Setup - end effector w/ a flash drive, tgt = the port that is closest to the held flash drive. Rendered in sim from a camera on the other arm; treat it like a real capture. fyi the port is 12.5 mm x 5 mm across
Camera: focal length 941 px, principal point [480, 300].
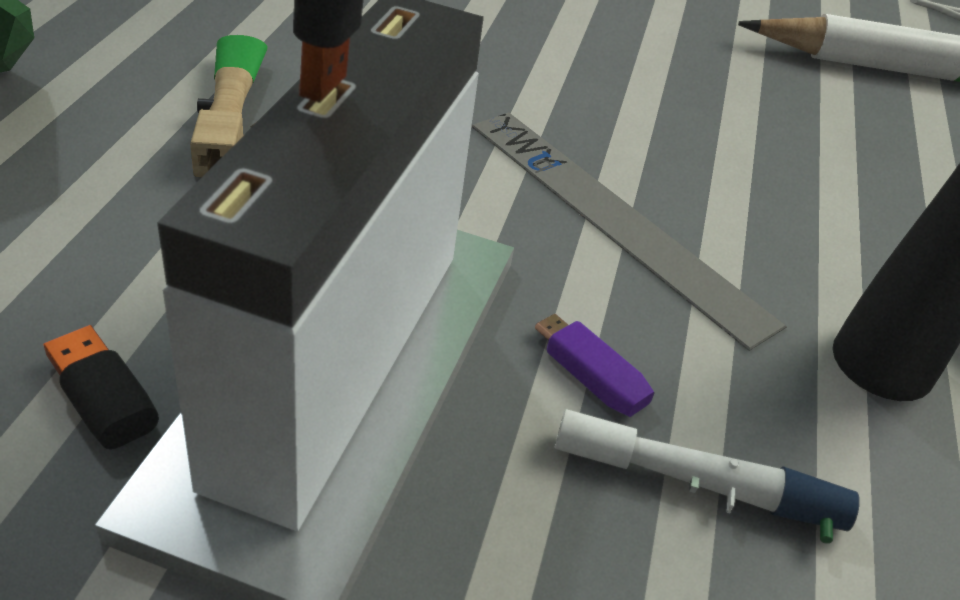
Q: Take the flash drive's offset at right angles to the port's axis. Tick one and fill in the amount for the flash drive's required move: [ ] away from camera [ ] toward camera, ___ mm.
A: Away from camera, 1.6 mm
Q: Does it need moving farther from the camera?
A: Yes.
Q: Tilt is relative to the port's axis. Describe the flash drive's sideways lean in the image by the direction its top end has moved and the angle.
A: Right, 3.1°
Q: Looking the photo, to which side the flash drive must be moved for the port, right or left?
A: Right
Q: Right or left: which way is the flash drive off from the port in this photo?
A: It's off to the left.
